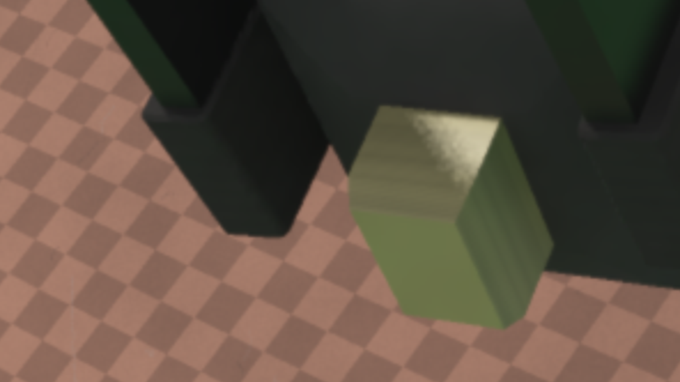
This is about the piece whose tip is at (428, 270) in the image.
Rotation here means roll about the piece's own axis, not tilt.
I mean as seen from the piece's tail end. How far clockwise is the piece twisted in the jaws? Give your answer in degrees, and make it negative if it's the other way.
-6
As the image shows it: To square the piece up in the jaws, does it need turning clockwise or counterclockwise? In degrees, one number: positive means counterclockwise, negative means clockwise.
6
